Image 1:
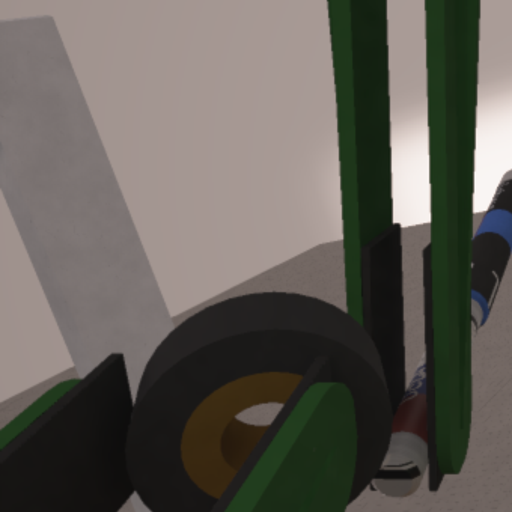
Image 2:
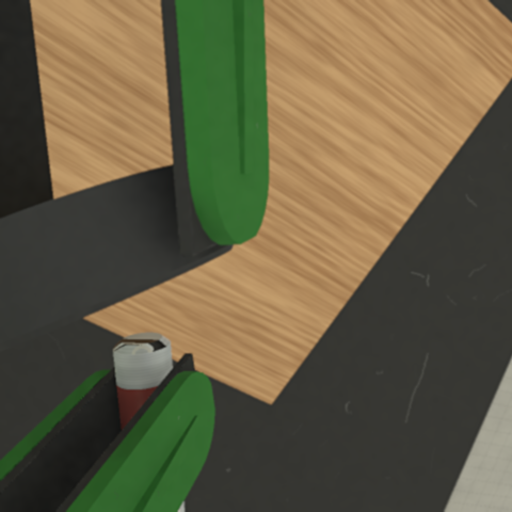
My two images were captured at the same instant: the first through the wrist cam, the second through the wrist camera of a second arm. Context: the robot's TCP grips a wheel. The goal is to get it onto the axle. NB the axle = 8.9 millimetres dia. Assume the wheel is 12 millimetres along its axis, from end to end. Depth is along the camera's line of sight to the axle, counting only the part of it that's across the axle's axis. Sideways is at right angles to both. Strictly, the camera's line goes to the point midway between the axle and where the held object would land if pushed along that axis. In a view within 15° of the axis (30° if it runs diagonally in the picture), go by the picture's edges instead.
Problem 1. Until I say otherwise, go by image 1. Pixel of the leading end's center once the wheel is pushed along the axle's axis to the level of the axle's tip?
(306, 337)

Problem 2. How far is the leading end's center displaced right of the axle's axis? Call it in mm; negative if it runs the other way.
-23.5

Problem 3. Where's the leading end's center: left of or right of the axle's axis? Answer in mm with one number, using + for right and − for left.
-23.5

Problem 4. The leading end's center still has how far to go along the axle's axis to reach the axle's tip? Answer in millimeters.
15.2 mm

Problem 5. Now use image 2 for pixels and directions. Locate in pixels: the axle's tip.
(141, 338)

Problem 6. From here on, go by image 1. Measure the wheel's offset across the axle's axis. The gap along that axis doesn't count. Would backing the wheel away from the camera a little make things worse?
No

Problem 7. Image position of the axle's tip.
(393, 481)

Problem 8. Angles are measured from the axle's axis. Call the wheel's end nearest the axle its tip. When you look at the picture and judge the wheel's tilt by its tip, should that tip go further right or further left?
The tip should go further right.

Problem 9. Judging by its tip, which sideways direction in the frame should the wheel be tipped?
Right

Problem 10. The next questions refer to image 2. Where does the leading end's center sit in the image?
(114, 298)

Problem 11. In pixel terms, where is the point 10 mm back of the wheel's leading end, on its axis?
(75, 225)

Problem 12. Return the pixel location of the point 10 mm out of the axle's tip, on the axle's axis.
(136, 282)

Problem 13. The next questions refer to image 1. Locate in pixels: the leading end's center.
(266, 391)

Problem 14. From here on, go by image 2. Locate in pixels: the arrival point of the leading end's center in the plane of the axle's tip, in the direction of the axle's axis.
(125, 411)

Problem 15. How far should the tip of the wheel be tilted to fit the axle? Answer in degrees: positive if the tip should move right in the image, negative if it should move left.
-20°

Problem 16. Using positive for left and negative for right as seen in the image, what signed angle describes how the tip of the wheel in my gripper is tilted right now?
-20°
